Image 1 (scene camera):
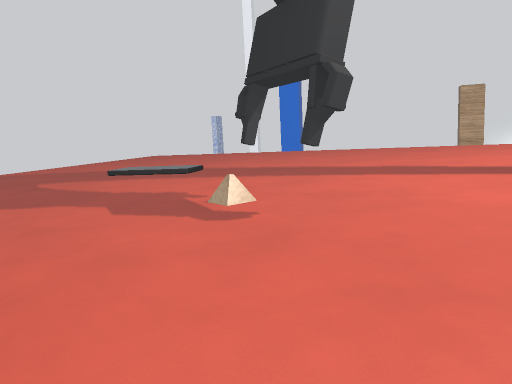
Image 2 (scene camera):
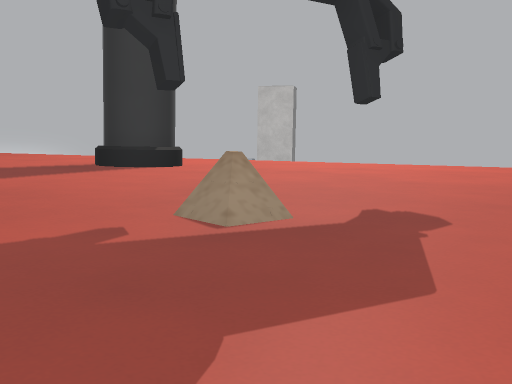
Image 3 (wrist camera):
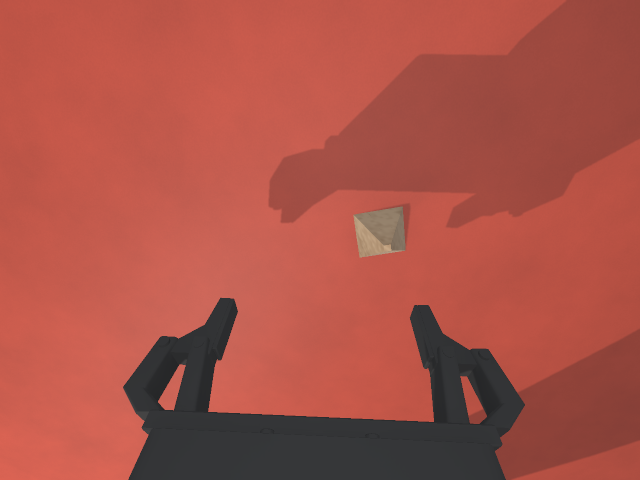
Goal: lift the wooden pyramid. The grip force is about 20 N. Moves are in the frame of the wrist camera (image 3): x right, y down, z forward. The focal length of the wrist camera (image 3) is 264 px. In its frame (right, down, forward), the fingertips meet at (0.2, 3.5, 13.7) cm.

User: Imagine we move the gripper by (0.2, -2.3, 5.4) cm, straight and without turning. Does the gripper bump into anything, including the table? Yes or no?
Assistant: Yes

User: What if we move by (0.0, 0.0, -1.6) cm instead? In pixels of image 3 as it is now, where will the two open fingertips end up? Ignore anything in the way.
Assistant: (225, 313) and (423, 320)

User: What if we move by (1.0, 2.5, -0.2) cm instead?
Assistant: (255, 354) and (433, 361)
